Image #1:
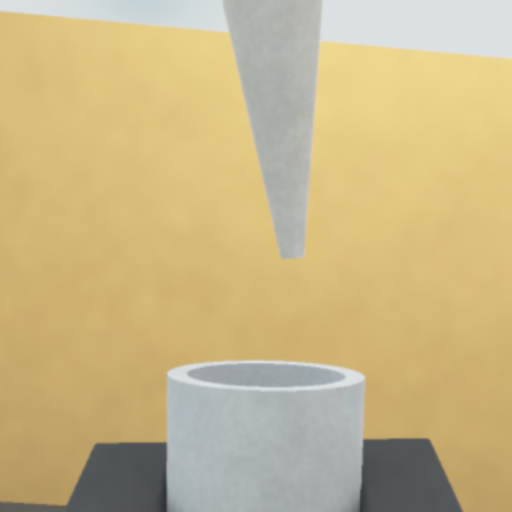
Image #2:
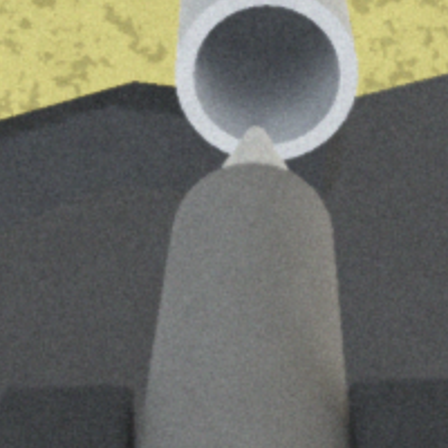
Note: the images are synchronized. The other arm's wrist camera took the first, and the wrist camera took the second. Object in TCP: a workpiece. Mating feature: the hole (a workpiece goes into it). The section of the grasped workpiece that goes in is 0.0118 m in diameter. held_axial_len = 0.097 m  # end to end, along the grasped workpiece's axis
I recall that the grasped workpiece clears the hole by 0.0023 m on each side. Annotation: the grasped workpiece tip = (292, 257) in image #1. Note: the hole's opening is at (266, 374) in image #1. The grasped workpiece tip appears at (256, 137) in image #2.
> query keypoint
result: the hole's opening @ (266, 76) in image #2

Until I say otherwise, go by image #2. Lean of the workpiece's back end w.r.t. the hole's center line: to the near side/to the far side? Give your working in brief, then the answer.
Leading end at (256, 137)
50 mm back along its center line: (249, 311)
If it were straight, that would be at (264, 368)
The difference has a component of 55.3 px to the near side
At about 10.79 px/mm, that's 55.3 / 10.79 = 5.1 mm
Its back end leans asin(5.1 / 50) = 6° that way, so its leading end points to the far side
Answer: Near side
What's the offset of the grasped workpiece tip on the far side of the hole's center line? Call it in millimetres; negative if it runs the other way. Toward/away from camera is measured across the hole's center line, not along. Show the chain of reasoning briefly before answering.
Image #2: leading end at (256, 137), hole at (266, 76)
Image #1: leading end at (292, 257), hole at (266, 374)
Let g be the gap along the axis, d the offset away from image #2's camera, and s the offset to the right in image #2
s ≈ -1.5 mm
In image #2 it looks 6.3 mm out along the axis: 0.35 g + 0.94 d + 0.01 s = 6.3
In image #1 it looks 11.7 mm out along the axis: 0.99 g + 0.01 d + 0.15 s = 11.7
Solving: g = 12.0 mm, d = 2.2 mm
Answer: 2.2
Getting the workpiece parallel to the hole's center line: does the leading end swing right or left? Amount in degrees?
1 degree left
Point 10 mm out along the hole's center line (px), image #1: (268, 277)
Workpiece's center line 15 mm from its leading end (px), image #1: (280, 103)
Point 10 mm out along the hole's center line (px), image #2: (268, 109)
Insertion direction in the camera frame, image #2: [-0.04, -0.50, 0.87]
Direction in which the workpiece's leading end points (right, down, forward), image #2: [-0.02, -0.41, 0.91]
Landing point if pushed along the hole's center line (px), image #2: (254, 96)
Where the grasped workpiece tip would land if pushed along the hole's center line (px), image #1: (289, 376)
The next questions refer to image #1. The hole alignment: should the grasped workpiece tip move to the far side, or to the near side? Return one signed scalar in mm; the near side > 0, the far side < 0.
-1.2
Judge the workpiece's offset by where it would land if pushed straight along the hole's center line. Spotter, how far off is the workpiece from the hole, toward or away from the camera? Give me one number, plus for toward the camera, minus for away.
+1.2 mm
